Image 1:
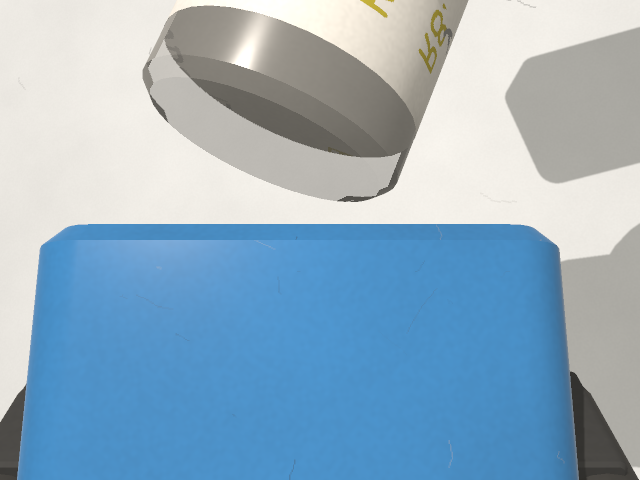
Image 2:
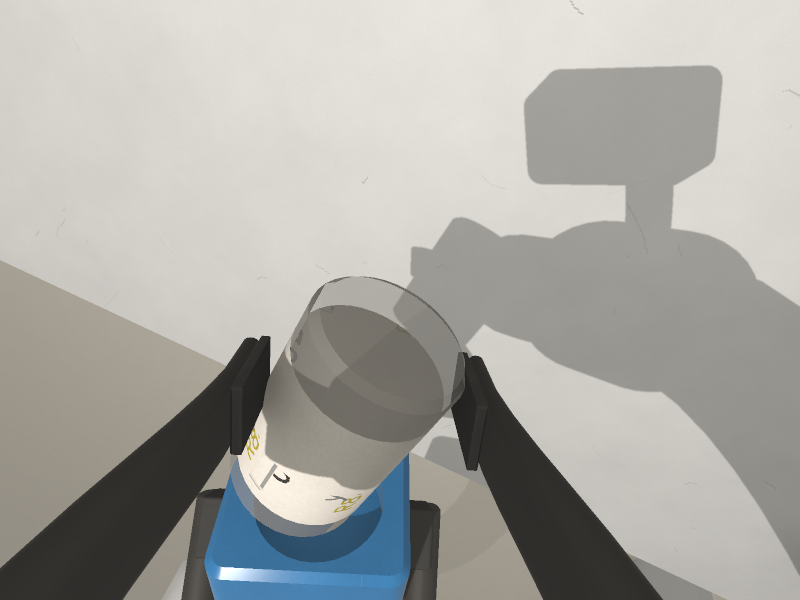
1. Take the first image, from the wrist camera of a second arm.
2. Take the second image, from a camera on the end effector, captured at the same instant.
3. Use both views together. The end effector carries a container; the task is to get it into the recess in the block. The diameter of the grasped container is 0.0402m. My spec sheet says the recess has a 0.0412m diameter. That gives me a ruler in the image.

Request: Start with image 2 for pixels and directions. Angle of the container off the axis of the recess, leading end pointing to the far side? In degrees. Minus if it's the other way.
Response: 4

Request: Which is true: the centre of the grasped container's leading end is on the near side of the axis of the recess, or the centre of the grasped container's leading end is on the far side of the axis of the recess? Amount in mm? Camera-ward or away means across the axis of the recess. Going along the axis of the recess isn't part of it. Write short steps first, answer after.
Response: Image 2: leading end at (297, 470), recess at (320, 495)
Image 1: leading end at (264, 146), recess at (308, 265)
Let g be the gap along the axis, d the offset away from image 2's camera, and s the offset to the right in image 2
s ≈ -6.8 mm
In image 2 it looks 7.4 mm out along the axis: 0.5 g + 0.87 d + 0.03 s = 7.4
In image 1 it looks 17.5 mm out along the axis: 0.98 g - 0.2 d - 0.03 s = 17.5
Solving: g = 17.4 mm, d = -1.3 mm
So: near side, 1.3 mm

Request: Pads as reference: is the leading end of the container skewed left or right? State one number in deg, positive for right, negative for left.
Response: -22

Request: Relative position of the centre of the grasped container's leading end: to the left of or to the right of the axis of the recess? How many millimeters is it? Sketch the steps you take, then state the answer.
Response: Leading end at (297, 470), recess at (320, 495)
Gap along the axis ≈ 17.4 mm
Pushed straight in, it lands at (298, 501)
Its miss has a component of 21.8 px left
Scale that way ≈ 3.2 px/mm
Offset = 21.8 / 3.2 = 6.8 mm
So: left, 6.8 mm
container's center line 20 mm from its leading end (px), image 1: (314, 32)
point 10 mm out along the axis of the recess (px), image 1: (309, 199)
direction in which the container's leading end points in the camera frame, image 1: [-0.37, 0.91, -0.21]
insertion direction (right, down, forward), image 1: [0.00, 0.97, -0.24]
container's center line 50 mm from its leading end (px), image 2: (371, 366)
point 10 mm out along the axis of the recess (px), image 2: (320, 478)
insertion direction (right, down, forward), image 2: [-0.11, 0.78, 0.62]
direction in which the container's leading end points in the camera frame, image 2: [-0.47, 0.68, 0.56]
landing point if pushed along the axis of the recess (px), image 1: (262, 262)
